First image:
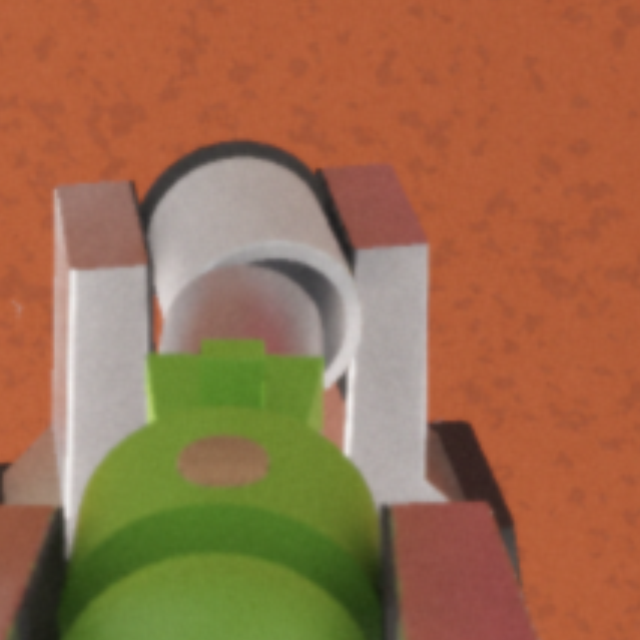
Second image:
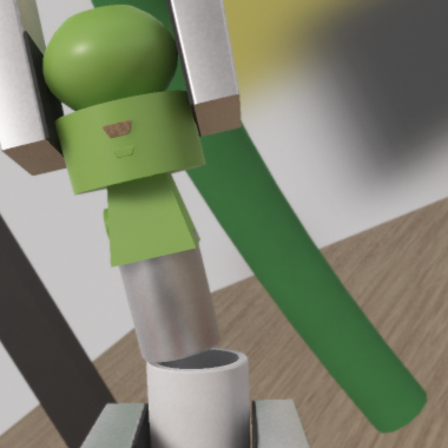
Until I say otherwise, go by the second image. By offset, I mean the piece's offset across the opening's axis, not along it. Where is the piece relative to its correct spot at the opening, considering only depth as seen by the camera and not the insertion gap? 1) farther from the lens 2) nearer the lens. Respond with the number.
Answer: 1

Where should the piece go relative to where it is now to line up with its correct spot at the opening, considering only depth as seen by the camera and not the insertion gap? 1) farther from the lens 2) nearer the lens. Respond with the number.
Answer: 2

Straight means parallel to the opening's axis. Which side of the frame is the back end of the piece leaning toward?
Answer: Left

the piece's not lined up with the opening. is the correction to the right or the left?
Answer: to the right
